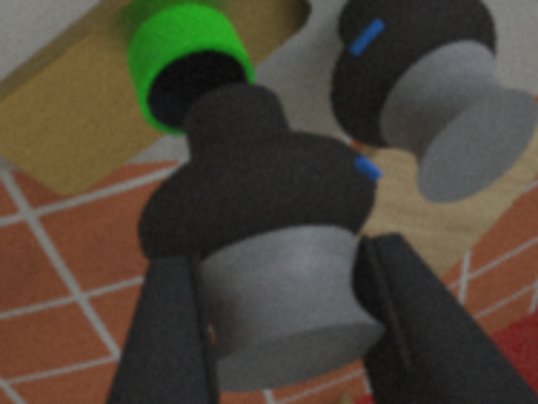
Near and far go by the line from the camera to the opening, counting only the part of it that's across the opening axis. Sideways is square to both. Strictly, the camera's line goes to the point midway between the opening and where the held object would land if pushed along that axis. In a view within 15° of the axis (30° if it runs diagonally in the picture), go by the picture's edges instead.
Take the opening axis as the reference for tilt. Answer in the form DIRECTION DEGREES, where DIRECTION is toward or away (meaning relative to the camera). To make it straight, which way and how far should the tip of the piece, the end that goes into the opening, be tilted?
away 9
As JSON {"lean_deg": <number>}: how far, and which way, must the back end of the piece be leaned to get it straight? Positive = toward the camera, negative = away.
{"lean_deg": 9}
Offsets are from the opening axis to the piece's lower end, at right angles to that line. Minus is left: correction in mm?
-4.8 mm
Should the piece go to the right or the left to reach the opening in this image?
The left
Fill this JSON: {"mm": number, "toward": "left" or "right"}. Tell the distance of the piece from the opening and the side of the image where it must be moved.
{"mm": 4.8, "toward": "left"}
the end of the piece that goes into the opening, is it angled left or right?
right
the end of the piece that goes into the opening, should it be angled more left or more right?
left
